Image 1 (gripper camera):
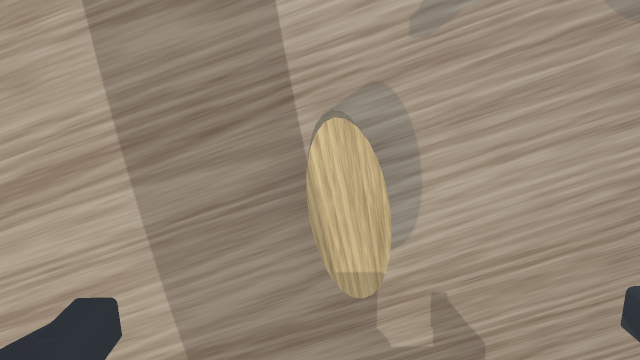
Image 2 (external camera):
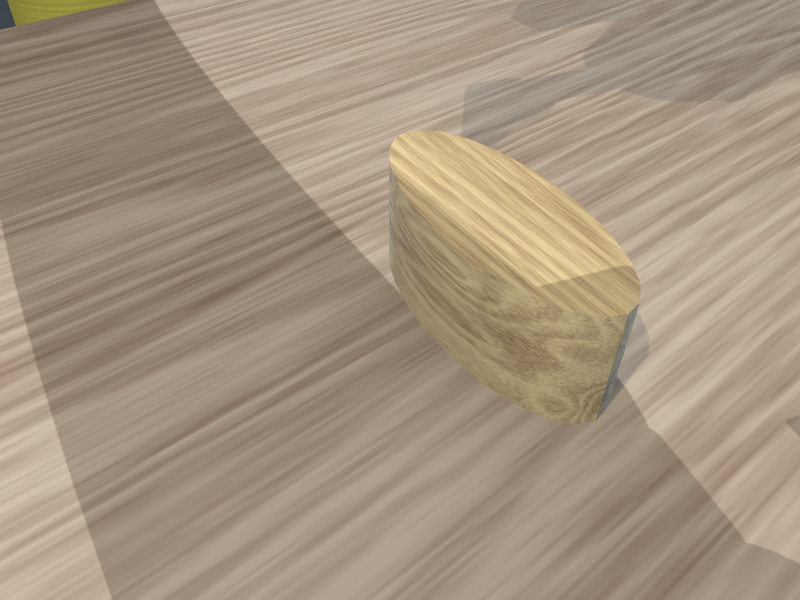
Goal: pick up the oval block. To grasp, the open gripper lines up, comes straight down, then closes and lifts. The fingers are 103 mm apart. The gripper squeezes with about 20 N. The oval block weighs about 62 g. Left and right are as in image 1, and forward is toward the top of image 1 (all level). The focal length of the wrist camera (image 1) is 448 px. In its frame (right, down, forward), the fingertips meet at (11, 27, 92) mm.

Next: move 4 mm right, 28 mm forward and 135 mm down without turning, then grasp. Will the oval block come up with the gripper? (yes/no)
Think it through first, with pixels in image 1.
Open fingertips: (242, 113) and (455, 108)
Their height above the table: 25 mm
Way in: clear.
The fingers overlap it by 12 mm from their tips.
They only catch its edge, so the first finger pushes it aside.
Answer: no

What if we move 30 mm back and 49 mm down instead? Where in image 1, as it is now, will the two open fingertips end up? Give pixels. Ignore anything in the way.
(194, 316) and (508, 309)
